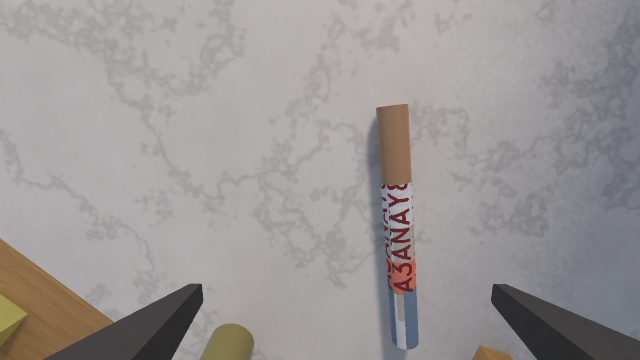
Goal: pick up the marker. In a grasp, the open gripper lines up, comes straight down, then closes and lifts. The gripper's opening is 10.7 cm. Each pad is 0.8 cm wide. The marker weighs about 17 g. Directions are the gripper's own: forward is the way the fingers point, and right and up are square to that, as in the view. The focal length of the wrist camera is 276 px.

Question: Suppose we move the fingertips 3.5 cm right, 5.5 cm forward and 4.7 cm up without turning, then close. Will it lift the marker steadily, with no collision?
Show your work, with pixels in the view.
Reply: Open fingertips: (304, 151) and (506, 151)
Their height above the table: 0.8 cm
Way in: clear.
The fingers overlap it by 0.8 cm from their tips.
Width at the pads: 1.5 cm
Once gripped, the pads press on it about 5° from head-on.
Weight: about 17 g
Center of mass: (398, 232), 4.6 cm horizontally from the middle of where it's gripped
The pads can hold that.
Answer: Yes.

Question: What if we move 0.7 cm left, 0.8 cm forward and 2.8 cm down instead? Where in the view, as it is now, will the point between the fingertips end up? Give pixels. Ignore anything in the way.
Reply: (328, 339)

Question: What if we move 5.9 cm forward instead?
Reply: (337, 230)

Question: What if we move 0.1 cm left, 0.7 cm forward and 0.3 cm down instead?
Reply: (342, 287)

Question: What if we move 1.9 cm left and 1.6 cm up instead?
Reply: (295, 251)
